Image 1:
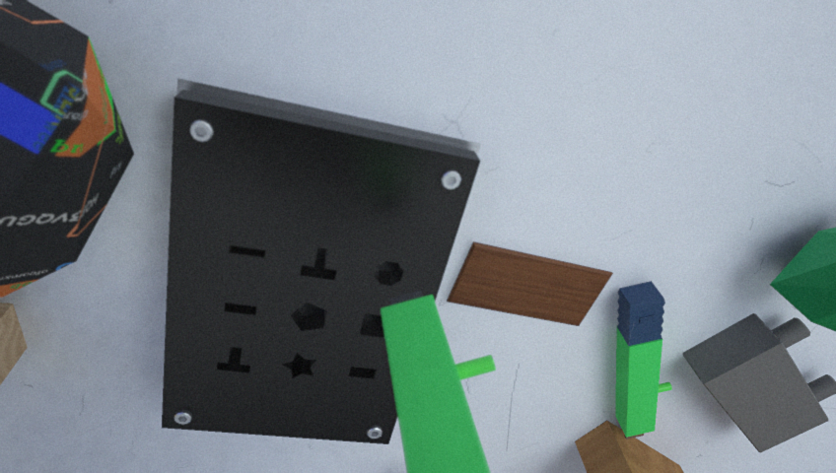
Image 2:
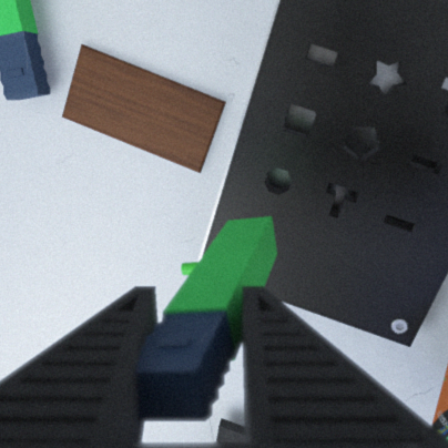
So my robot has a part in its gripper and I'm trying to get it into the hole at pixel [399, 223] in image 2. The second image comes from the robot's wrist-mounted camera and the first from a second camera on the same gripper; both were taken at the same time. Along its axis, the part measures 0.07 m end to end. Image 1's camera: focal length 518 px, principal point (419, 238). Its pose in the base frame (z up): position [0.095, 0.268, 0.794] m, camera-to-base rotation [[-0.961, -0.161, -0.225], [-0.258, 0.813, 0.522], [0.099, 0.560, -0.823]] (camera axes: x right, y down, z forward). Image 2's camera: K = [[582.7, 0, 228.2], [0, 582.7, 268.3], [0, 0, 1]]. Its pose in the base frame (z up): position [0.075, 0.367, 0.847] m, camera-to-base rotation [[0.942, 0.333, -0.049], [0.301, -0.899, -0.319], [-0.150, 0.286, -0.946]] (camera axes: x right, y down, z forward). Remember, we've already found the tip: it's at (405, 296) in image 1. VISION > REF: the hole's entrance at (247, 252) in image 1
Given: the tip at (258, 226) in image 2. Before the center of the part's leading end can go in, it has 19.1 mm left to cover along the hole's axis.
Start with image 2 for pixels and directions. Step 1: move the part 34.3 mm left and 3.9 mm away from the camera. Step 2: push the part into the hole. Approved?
No. That move goes the wrong way. Swing the part's back end 2.3° right, pivoting on its tip. Turn it 26.2° clockwise, as seen from its back end. Shift the part 34.3 mm right and 3.9 mm away from the camera. Then slide it straight in.
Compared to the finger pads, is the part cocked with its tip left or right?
Right
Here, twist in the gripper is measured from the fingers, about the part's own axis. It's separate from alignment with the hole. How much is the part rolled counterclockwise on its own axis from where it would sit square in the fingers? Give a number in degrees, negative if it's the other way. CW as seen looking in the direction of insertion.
9.4
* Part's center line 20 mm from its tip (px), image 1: (421, 362)
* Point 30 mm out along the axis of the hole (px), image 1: (219, 337)
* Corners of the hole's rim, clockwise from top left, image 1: (230, 246), (264, 251), (263, 258), (230, 253)
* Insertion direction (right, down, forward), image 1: [-0.12, -0.48, 0.87]
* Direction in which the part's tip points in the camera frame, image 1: [-0.16, -0.47, 0.87]
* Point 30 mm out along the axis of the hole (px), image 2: (412, 265)
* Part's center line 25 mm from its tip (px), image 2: (237, 266)
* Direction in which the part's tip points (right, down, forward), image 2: [0.22, -0.38, 0.90]
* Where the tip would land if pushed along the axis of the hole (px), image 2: (267, 205)
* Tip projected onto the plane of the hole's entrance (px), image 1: (397, 249)
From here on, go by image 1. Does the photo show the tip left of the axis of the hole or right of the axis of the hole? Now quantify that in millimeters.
34.3 mm right
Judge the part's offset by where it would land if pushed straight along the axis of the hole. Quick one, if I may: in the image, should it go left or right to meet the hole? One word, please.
left
